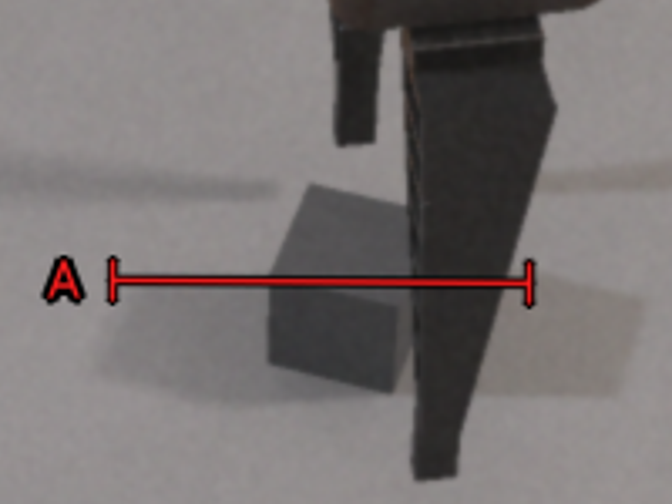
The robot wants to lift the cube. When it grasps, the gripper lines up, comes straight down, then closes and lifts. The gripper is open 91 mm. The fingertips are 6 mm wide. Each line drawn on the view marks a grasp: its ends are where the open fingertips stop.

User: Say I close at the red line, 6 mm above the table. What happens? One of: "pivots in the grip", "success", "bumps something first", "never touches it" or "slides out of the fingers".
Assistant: success
